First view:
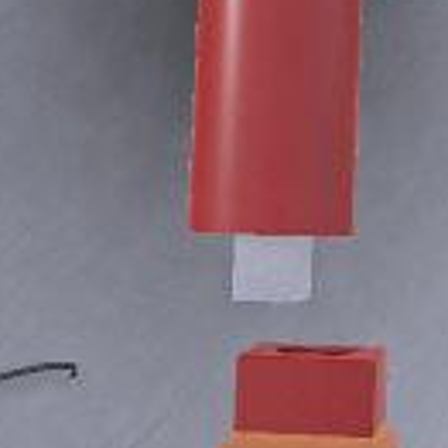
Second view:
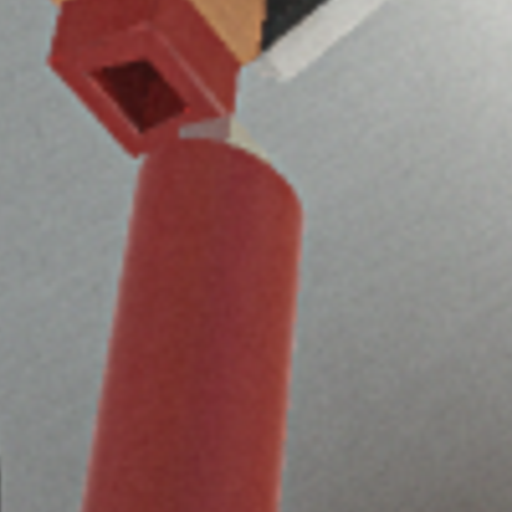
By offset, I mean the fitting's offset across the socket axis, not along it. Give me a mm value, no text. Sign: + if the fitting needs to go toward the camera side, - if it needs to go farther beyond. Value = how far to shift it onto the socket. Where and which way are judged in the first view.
-6.6
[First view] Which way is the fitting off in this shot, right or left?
It's off to the left.
